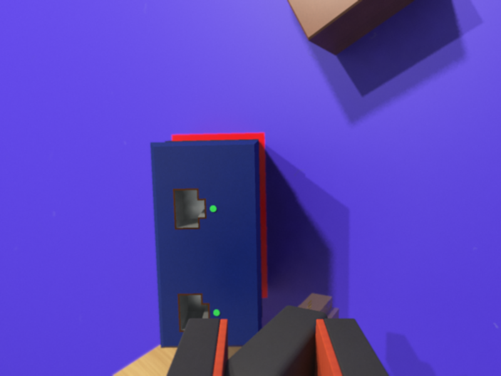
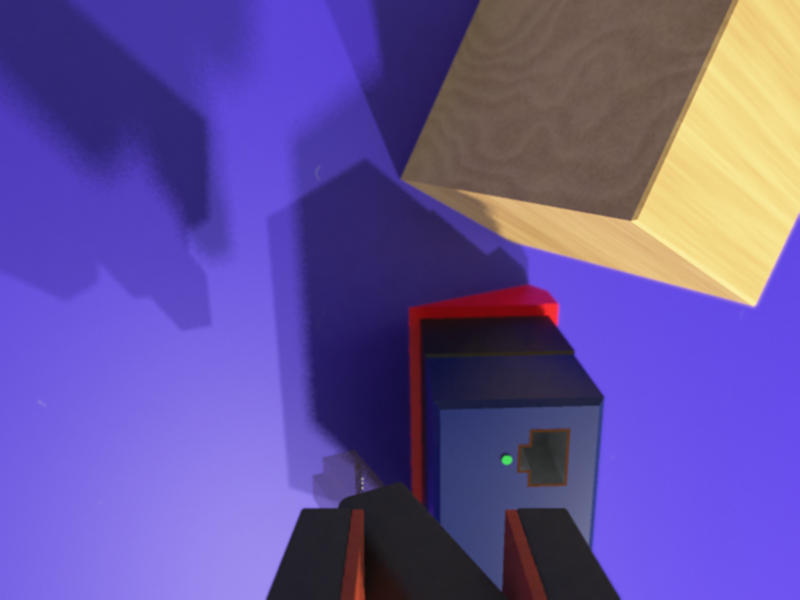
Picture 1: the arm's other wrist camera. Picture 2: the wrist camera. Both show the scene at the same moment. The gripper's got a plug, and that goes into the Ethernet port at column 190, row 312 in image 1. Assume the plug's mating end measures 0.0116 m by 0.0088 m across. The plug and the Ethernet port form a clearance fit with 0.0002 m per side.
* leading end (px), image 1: (321, 312)
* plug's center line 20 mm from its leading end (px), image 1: (299, 338)
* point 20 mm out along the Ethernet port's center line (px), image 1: (179, 342)
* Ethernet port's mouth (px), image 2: (548, 458)
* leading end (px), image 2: (338, 479)
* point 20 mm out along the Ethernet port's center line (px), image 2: (575, 518)
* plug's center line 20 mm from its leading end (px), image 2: (383, 538)
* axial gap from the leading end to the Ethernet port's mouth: 4.0 mm
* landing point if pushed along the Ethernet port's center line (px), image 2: (340, 468)
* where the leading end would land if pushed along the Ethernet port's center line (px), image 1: (319, 307)
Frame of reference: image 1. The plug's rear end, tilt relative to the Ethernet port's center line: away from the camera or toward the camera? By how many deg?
toward, 1°
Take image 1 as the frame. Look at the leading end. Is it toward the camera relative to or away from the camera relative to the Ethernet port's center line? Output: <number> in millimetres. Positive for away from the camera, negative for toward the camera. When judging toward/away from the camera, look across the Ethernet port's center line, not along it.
-1.8
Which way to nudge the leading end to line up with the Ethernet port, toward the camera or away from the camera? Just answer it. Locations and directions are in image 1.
away
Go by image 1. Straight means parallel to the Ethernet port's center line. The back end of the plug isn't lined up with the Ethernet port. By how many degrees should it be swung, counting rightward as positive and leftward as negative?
+27°
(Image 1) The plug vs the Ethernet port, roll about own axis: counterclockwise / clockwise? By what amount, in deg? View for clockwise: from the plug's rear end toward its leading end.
clockwise, 1°
